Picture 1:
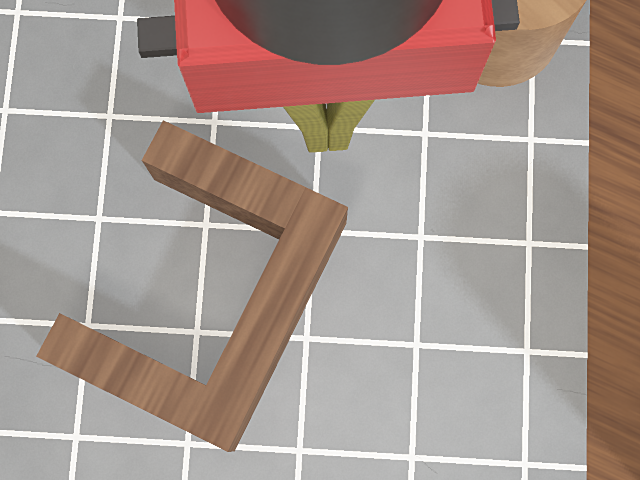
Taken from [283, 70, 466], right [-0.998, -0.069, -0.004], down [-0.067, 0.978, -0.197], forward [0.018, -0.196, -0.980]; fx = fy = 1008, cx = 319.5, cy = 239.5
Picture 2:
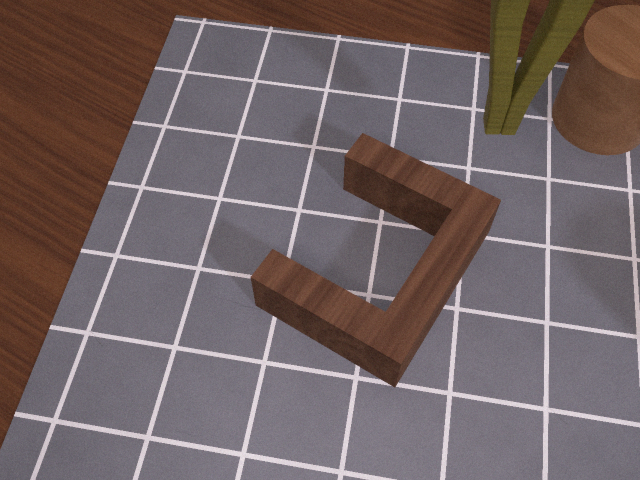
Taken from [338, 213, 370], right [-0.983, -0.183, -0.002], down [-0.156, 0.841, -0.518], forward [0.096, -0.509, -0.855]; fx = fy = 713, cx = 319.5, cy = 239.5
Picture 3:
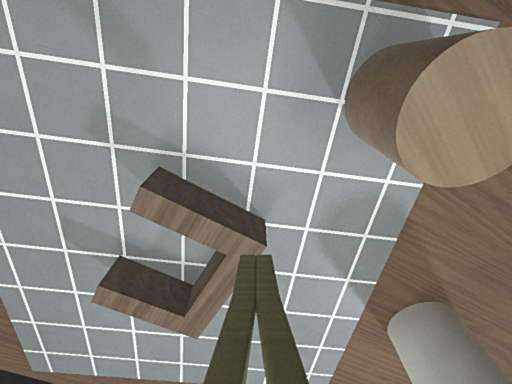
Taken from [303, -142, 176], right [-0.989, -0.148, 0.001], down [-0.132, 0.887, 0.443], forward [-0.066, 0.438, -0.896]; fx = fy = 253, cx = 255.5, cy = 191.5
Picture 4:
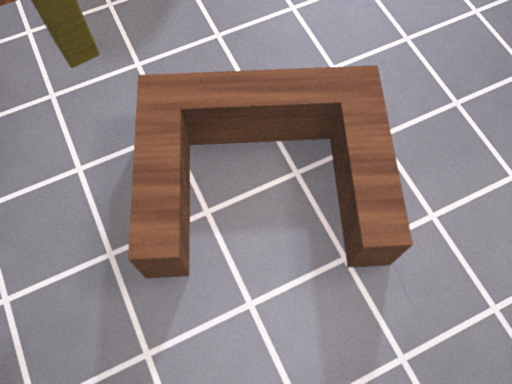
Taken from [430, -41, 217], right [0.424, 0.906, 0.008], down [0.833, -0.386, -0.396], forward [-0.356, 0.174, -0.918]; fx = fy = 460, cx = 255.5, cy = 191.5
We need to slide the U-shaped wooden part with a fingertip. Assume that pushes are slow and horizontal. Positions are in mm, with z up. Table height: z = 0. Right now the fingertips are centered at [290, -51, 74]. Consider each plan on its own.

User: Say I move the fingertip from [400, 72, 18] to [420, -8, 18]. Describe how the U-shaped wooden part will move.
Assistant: It slides, and turns clockwise by about 30° (seen from above).

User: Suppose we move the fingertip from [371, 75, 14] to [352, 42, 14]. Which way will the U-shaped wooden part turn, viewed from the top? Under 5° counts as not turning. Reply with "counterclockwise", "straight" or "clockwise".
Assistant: straight

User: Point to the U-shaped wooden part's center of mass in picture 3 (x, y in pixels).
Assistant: [191, 265]

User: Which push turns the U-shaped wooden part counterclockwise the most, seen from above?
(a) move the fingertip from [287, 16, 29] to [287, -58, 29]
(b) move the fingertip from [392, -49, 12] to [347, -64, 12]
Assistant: (a)

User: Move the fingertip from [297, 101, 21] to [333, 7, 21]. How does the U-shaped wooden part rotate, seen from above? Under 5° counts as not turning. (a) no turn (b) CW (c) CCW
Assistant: b

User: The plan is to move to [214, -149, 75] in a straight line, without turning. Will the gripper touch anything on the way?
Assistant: No.

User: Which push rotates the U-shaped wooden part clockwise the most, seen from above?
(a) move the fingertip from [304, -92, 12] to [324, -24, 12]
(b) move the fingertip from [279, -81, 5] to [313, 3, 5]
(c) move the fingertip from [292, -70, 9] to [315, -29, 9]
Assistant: (b)

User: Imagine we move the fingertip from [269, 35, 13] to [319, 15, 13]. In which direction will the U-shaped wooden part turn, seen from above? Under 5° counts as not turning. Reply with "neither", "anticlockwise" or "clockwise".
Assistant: neither

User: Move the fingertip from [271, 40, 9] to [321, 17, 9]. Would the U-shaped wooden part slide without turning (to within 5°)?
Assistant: Yes

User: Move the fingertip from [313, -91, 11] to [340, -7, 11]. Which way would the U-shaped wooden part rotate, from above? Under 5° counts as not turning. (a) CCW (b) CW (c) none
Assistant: a

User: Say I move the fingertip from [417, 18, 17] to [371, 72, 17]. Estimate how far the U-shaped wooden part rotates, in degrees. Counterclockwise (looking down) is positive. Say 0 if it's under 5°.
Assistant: 31

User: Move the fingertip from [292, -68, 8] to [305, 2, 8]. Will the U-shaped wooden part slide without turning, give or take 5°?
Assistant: No.

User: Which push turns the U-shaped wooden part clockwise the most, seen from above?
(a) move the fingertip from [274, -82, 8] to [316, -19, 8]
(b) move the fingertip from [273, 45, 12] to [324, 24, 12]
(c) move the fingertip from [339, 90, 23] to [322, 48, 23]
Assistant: (b)
